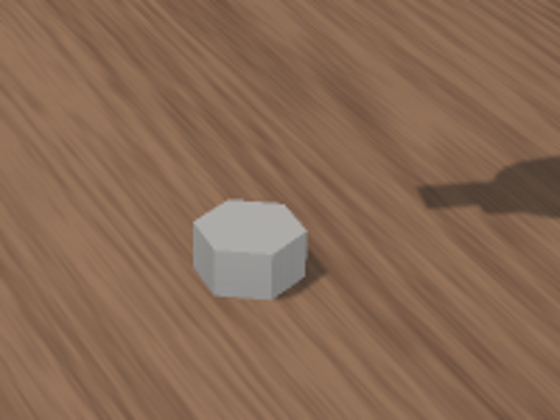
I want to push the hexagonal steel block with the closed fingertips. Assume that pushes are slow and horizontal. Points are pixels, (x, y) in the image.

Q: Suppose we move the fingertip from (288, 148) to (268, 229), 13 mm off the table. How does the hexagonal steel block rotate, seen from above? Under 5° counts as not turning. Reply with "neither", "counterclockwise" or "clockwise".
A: clockwise

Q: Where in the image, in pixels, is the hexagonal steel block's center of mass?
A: (249, 249)
